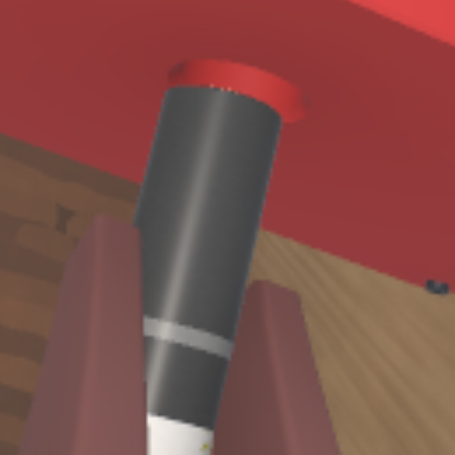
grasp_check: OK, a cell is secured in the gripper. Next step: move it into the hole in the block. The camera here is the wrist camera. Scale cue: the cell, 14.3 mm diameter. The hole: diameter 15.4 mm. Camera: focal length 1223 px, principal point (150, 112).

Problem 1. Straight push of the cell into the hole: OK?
Not yet. Swing the cell's rear end 4° closer to the camera, pivoting on its tip. Move the cell 1.3 mm right and 1.1 mm farther from the camera. Then slide it straight in.
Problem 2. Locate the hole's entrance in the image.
(238, 93)
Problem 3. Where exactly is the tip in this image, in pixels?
(223, 105)
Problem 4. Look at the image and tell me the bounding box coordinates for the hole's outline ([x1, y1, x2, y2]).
[176, 64, 301, 119]
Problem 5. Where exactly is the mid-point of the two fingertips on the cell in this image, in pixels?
(183, 274)
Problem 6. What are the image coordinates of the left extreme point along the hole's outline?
(176, 77)
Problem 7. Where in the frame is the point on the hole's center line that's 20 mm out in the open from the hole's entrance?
(197, 251)
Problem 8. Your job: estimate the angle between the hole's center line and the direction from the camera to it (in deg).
69°
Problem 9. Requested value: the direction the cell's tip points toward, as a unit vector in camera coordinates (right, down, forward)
[0.23, -0.94, 0.26]
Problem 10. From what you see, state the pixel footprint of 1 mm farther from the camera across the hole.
3.1
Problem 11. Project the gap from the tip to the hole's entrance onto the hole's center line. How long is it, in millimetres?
2.4 mm
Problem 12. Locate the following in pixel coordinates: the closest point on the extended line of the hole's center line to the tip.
(233, 111)
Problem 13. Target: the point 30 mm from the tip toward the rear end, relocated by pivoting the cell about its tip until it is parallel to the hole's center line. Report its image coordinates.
(159, 352)
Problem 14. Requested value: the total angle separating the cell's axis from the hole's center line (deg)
5°
